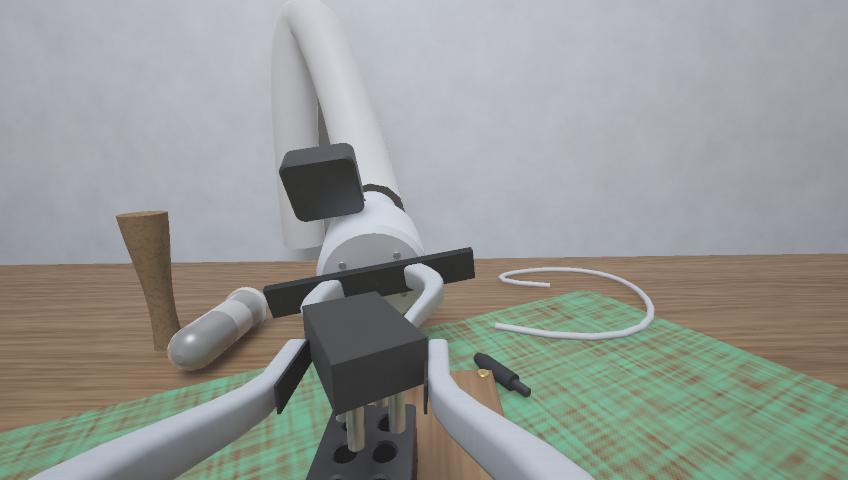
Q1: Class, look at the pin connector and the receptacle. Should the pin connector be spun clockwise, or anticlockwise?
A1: clockwise

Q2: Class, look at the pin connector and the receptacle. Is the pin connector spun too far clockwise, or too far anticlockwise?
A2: anticlockwise

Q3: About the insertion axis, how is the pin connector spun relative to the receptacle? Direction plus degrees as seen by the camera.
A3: CCW 30°

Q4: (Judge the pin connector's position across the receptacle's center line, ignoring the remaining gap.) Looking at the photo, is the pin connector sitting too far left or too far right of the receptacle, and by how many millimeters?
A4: Too far right, 0.6 mm

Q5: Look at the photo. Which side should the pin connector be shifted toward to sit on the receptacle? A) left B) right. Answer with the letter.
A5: A

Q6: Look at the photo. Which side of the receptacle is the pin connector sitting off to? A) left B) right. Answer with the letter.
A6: B

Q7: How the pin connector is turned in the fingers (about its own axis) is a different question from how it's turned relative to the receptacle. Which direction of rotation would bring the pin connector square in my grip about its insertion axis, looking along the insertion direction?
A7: Clockwise

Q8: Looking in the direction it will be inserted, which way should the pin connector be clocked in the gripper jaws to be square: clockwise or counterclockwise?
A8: Clockwise

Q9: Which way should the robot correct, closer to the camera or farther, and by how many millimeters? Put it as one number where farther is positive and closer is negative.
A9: -3.4 mm

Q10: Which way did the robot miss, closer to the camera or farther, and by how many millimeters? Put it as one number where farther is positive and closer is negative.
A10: +3.4 mm
